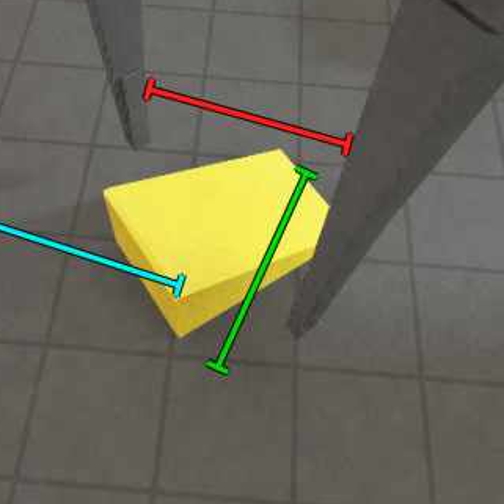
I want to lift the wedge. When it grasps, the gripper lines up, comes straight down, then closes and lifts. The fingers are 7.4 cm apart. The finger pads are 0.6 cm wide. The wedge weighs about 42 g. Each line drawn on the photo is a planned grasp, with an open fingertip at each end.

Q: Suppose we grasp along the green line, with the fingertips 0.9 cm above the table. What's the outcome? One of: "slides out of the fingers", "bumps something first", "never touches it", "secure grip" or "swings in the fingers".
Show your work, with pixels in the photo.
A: Open fingertips: (217, 367) and (306, 172)
Way in: clear.
The fingers overlap it by 1.3 cm from their tips.
They meet a corner or a slope.
That's too steep for friction to hold.
Answer: slides out of the fingers
